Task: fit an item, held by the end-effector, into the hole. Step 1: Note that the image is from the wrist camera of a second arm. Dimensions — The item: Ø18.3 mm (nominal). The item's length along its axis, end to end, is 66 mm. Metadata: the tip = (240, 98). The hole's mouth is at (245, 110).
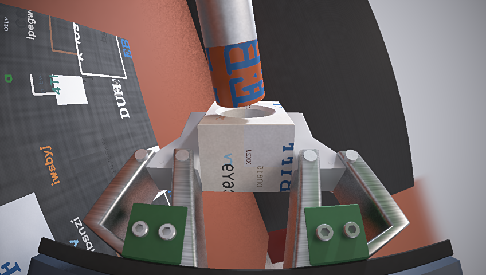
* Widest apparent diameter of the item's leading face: 49 px
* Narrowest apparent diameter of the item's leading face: 16 px
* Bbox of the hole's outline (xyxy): [219, 105, 272, 116]
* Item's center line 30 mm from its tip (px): (226, 17)
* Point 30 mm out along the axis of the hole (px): (245, 34)
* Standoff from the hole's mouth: 5.6 mm
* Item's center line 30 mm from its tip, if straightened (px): (240, 17)
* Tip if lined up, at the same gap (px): (245, 96)
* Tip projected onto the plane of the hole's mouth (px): (240, 113)

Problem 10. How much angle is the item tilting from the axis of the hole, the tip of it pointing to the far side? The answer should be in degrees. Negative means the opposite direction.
10

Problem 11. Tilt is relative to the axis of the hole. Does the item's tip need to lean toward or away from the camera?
It needs to lean toward the camera.

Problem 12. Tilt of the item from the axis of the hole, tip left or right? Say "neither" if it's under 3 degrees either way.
Right

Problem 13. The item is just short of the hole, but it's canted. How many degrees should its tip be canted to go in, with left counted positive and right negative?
+9°
